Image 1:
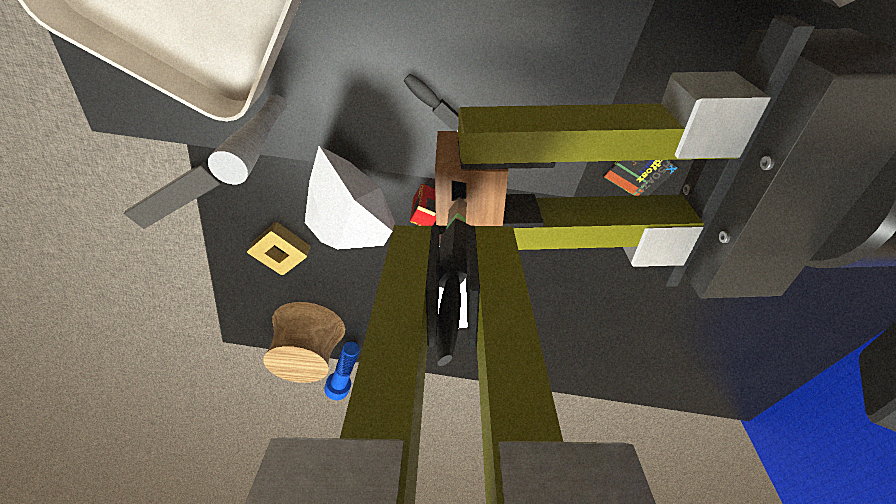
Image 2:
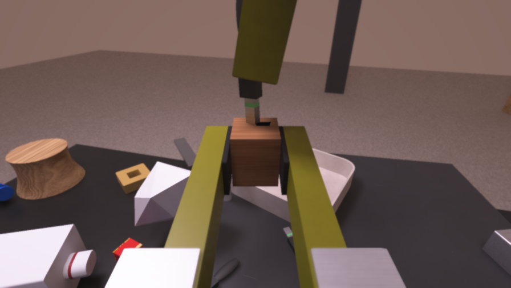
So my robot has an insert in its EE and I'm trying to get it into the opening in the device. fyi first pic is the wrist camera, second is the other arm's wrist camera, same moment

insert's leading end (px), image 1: (458, 205)
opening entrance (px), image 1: (458, 190)
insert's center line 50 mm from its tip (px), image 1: (449, 312)
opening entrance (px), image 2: (262, 123)
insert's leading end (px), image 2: (252, 122)
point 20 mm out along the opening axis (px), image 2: (263, 88)
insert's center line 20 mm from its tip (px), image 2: (250, 86)
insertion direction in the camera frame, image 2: [0.00, 0.87, 0.49]
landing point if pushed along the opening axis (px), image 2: (252, 123)
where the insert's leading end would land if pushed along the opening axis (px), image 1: (458, 203)
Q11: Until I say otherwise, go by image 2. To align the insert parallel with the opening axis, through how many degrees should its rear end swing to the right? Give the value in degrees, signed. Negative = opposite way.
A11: 3
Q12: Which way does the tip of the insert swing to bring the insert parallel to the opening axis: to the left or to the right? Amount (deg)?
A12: left, 3 degrees
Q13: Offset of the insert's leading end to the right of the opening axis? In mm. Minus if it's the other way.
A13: -6
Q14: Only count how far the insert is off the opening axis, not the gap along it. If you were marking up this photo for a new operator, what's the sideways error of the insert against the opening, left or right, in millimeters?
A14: Left, 6 mm
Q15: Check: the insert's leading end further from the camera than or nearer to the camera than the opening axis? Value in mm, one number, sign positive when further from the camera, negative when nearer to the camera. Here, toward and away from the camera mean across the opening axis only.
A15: 0
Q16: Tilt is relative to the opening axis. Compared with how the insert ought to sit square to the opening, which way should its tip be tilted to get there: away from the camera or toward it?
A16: Away from the camera
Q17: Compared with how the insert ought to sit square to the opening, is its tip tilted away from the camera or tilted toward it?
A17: Toward it
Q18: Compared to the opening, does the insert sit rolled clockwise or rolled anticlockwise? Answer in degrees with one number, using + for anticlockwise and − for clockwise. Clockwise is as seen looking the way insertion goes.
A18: -30
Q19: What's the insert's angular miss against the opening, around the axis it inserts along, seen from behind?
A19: 30 degrees clockwise
